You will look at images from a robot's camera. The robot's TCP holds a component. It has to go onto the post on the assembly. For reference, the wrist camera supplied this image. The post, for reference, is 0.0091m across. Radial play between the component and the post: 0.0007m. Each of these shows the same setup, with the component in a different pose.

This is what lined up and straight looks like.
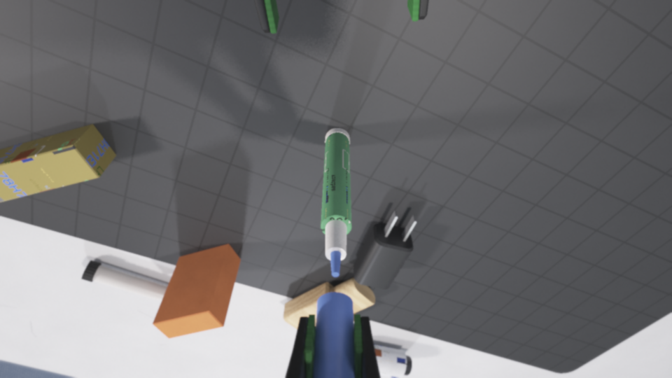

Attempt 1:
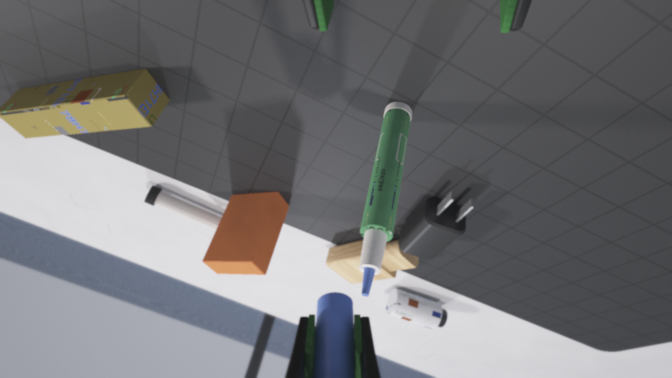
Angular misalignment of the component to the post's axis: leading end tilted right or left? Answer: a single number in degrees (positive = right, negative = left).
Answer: -10

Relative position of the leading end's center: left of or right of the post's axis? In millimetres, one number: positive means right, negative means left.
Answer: -10.0

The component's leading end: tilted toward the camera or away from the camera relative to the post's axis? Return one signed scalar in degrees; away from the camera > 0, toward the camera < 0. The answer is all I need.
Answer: 16

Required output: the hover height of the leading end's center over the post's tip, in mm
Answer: 5.6 mm

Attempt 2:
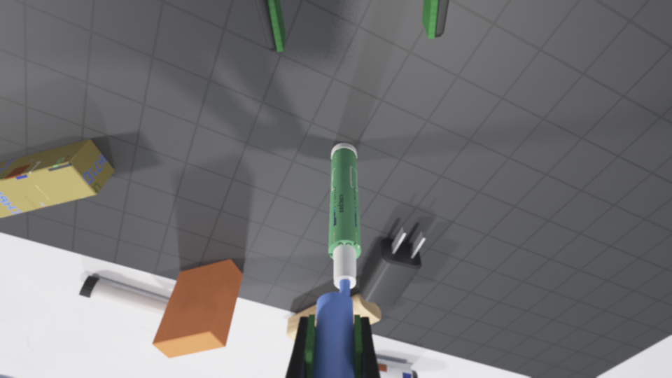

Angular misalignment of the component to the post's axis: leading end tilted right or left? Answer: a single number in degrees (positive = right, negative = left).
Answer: 0

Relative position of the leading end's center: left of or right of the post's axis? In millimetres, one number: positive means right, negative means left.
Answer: -3.6

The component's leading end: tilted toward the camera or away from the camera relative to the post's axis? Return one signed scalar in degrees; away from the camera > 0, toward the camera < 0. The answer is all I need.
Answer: 0

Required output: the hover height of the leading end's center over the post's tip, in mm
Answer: 0.2 mm

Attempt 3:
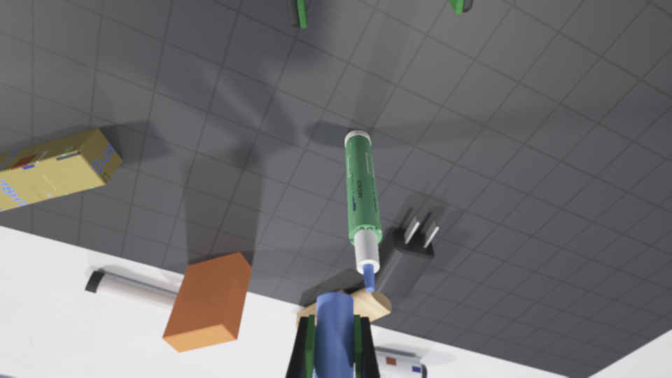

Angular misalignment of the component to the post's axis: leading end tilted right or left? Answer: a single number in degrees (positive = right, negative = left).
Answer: 2

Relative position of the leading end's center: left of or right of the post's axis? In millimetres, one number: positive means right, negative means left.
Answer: -12.3

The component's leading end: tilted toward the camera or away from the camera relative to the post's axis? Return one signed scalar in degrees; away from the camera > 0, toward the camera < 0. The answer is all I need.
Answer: -15

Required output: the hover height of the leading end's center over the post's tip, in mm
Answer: 1.7 mm

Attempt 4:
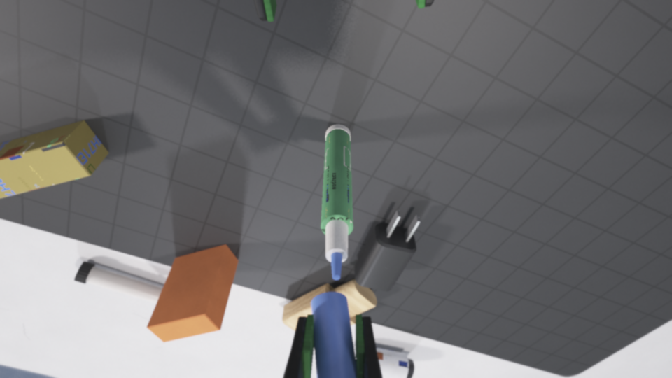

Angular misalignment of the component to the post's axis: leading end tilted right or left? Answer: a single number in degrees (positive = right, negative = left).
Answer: -7

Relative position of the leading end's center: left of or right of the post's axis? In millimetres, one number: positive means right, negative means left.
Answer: -2.4

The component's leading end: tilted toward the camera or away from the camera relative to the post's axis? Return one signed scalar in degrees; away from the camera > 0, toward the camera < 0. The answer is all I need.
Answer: -7

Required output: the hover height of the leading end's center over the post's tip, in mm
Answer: 6.8 mm

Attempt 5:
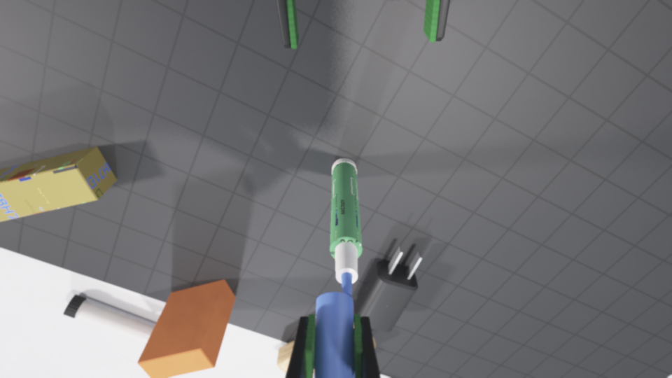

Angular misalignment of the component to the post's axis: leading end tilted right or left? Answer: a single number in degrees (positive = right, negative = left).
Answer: 0

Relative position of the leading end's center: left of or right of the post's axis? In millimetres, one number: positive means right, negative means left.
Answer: -4.4

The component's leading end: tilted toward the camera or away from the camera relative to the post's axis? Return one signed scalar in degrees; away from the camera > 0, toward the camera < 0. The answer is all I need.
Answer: -18

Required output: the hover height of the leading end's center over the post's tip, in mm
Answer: 2.0 mm

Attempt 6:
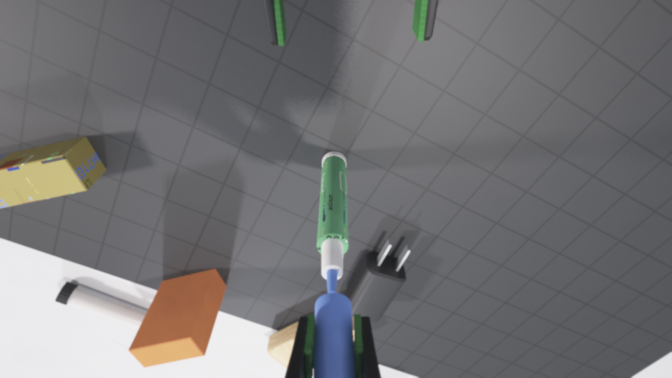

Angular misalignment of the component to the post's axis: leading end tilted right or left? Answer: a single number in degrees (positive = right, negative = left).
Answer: -2

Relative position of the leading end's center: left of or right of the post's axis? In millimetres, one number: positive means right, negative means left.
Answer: 0.6

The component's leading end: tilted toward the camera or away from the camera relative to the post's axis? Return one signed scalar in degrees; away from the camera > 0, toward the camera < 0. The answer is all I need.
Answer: 1

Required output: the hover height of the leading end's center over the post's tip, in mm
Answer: 4.2 mm

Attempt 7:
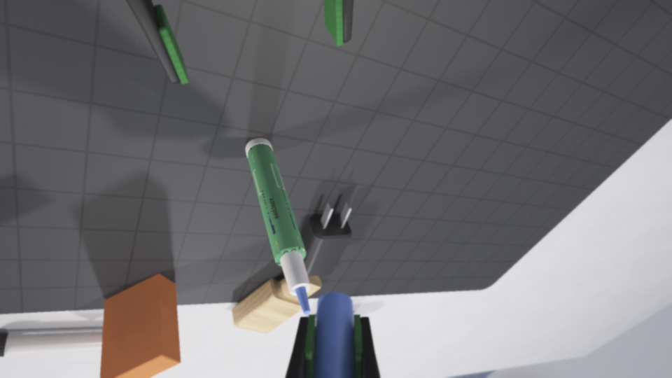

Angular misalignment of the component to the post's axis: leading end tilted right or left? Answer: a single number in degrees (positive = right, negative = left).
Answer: 17

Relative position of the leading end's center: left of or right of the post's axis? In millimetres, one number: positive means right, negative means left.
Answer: 10.7

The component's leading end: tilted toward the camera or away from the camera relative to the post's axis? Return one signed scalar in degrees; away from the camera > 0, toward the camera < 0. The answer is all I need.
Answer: 11

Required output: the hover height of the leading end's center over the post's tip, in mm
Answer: 4.4 mm
